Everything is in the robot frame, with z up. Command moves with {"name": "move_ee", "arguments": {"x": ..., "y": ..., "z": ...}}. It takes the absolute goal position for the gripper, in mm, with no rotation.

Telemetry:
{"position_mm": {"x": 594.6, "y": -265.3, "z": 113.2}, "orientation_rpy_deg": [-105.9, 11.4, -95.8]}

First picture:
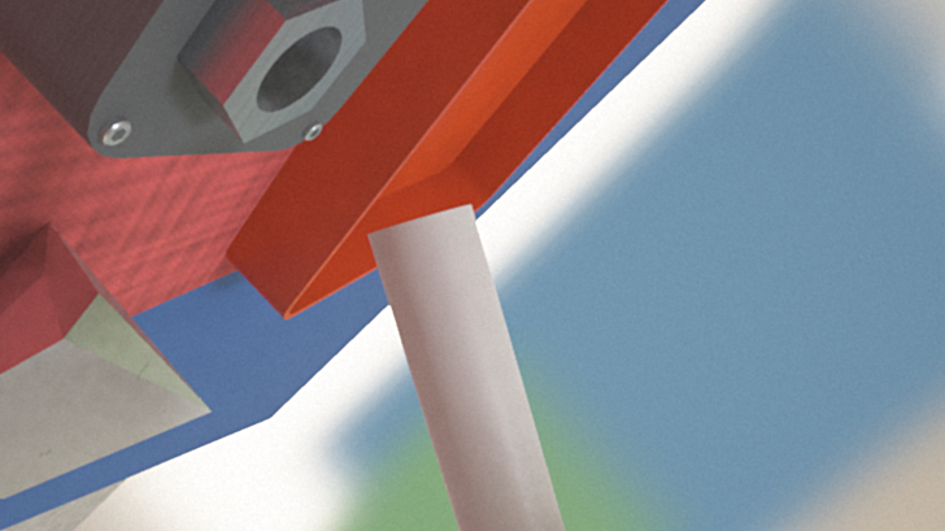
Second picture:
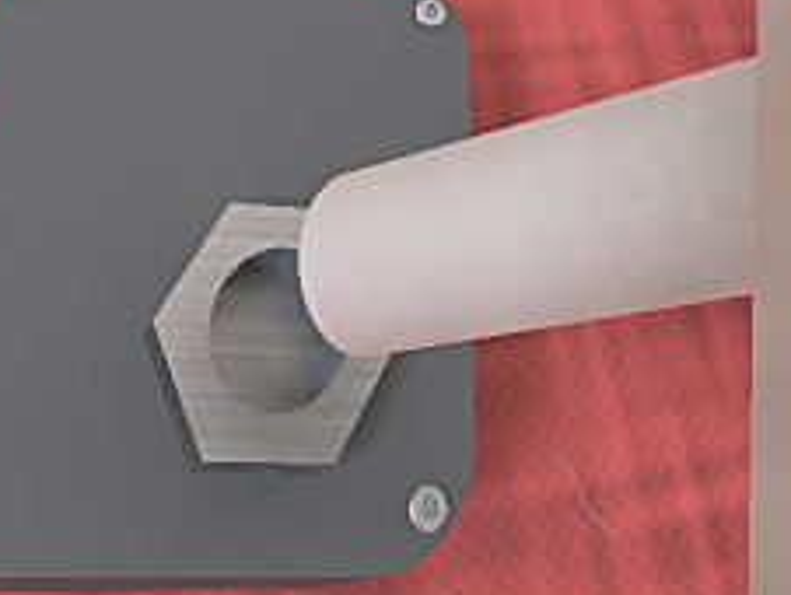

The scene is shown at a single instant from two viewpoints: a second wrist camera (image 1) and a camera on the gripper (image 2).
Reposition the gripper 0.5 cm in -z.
{"name": "move_ee", "arguments": {"x": 594.6, "y": -265.3, "z": 108.2}}
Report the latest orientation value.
[-105.9, 11.4, -95.8]
